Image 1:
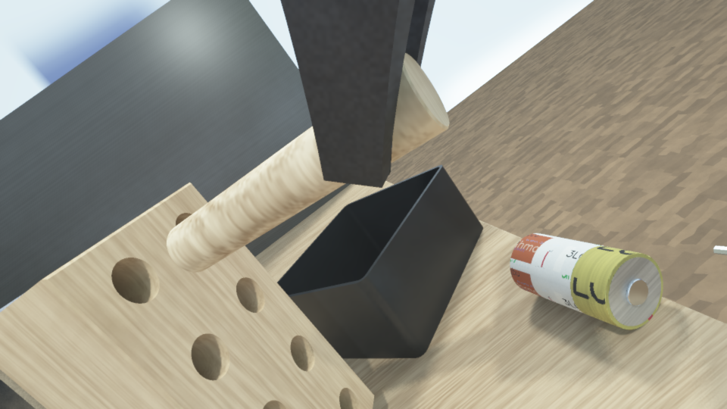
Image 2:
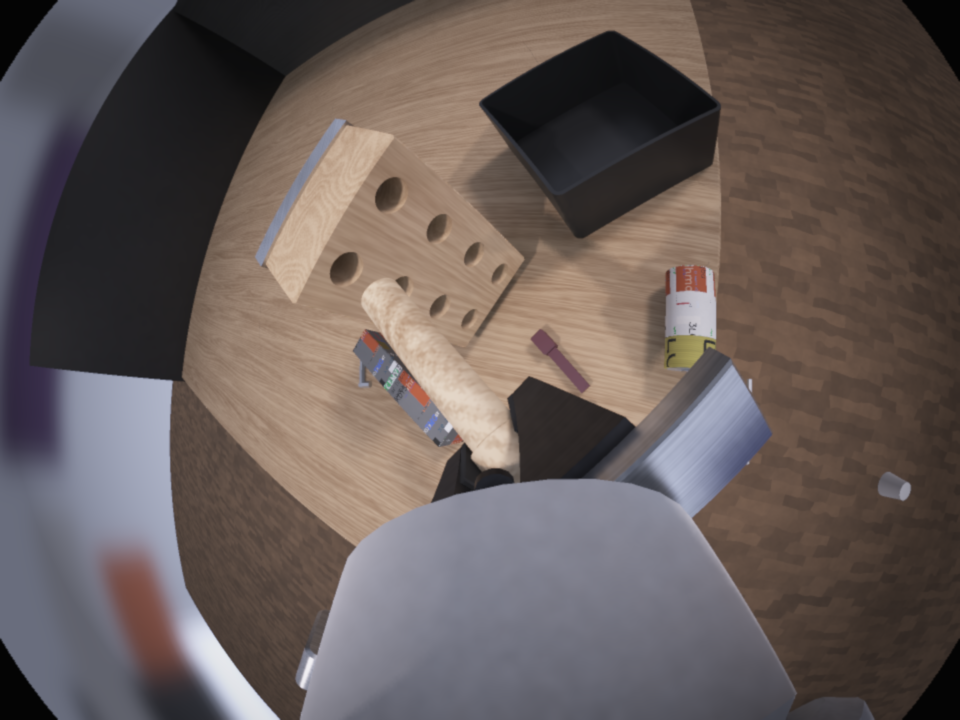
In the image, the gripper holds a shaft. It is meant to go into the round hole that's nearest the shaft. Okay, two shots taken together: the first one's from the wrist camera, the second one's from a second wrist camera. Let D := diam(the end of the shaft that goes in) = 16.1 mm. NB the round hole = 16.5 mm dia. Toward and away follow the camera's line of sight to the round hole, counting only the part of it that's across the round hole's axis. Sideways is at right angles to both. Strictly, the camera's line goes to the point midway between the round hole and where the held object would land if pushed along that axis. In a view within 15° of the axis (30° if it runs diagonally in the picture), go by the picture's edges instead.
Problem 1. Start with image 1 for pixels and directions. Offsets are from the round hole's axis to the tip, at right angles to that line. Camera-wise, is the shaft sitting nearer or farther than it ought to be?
farther
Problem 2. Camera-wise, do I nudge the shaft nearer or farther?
nearer
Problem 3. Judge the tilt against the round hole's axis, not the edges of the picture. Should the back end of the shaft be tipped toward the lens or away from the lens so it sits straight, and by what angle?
Away from the lens, 7.7°
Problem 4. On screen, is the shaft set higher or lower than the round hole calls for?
lower
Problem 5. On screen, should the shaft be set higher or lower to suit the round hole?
higher
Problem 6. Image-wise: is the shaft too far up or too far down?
Too far down
